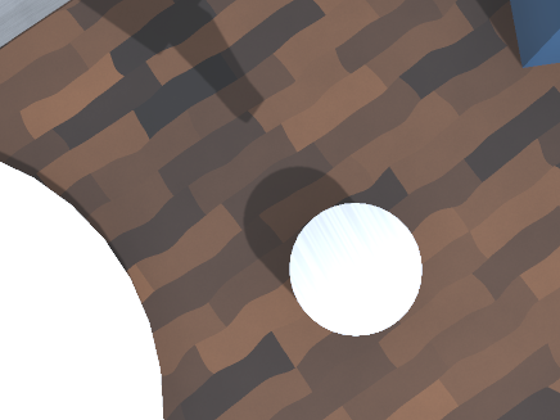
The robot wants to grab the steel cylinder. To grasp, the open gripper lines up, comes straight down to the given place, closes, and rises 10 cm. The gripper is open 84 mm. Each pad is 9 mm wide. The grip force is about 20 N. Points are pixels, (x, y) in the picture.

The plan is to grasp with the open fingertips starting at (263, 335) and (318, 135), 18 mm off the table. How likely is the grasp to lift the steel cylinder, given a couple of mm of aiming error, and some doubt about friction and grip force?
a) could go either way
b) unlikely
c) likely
b
